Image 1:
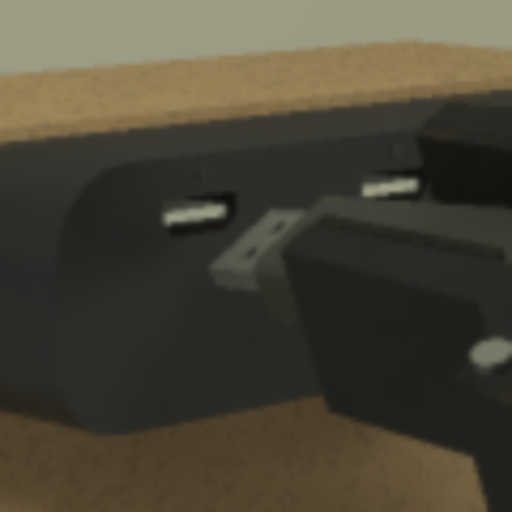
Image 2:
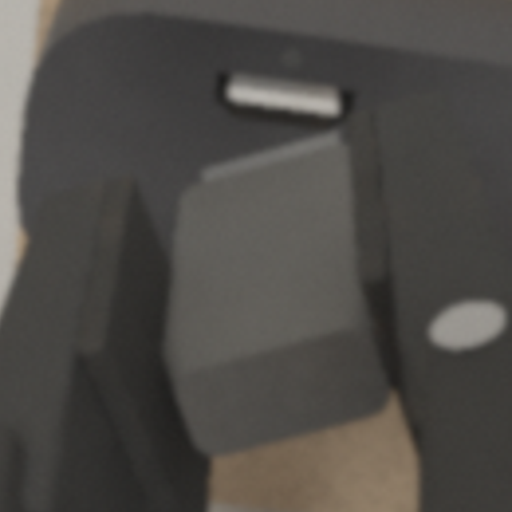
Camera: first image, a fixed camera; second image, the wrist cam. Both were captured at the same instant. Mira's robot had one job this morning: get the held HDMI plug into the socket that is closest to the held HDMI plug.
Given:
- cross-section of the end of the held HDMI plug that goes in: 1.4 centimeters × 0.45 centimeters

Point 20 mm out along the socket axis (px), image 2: [284, 189]
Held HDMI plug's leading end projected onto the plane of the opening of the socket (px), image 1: [199, 246]
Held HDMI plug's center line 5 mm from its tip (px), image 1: [275, 256]
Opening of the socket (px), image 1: [199, 215]
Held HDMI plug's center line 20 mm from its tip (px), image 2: [279, 254]
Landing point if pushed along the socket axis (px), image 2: [277, 137]
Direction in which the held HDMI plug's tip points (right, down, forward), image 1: [-0.65, 0.06, 0.76]
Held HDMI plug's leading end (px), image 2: [277, 169]
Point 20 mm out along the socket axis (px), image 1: [321, 234]

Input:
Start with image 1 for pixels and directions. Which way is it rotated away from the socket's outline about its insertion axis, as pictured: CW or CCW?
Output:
CCW

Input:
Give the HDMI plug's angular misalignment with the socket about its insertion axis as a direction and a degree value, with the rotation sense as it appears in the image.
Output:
anticlockwise 26 deg
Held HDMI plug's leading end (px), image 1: [244, 253]
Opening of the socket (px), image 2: [283, 103]

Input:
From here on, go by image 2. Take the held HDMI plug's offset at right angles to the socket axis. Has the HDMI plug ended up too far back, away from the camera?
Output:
Yes
